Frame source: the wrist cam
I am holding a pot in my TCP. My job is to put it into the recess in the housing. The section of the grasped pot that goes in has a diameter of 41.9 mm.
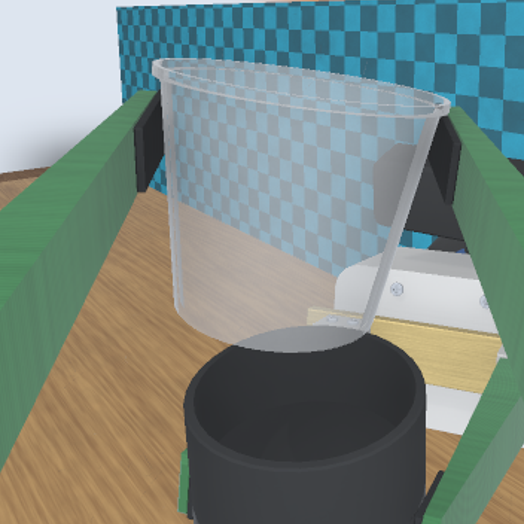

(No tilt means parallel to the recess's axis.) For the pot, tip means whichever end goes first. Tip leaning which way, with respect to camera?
Toward the camera.

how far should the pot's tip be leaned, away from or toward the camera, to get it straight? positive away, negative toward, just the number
+3°

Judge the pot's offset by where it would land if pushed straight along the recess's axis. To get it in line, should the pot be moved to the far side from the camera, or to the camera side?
To the camera side, 10.4 mm.

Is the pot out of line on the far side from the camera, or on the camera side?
On the far side from the camera, 10.4 mm.

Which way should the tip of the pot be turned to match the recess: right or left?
Right

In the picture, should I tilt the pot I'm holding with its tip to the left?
No
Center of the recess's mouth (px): (306, 384)
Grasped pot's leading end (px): (275, 303)
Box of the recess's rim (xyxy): [194, 329, 415, 461]
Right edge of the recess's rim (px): (413, 375)
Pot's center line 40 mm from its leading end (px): (299, 118)
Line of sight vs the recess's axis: 57°
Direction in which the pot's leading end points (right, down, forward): [-0.14, 0.98, 0.15]
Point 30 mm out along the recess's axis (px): (300, 245)

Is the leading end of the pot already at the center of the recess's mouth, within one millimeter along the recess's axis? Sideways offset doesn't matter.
No
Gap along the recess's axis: 13.0 mm
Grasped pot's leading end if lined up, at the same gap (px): (303, 326)
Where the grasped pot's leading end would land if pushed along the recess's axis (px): (278, 358)
